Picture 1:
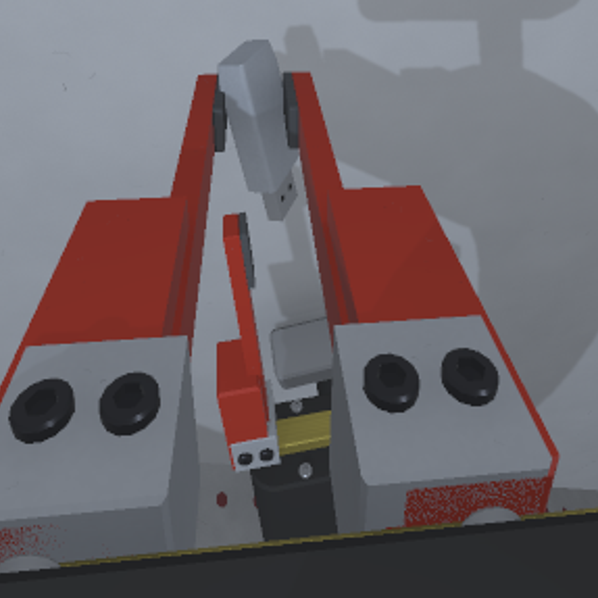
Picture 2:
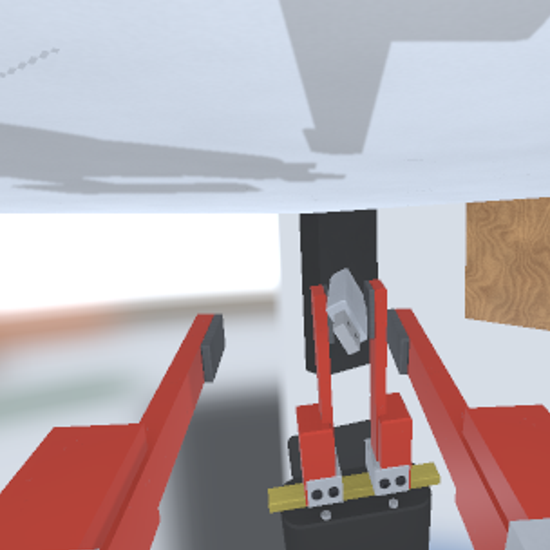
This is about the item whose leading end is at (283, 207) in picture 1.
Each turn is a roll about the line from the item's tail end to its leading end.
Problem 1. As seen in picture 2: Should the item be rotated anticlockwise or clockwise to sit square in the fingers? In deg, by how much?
Clockwise, 27°
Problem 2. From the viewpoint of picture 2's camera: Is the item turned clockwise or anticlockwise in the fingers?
Anticlockwise
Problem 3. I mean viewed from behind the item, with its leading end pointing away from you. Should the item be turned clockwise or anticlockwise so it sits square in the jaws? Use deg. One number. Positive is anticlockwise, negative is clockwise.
27
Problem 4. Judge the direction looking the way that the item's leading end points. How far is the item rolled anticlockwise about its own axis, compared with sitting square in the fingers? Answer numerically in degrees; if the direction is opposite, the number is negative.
-27
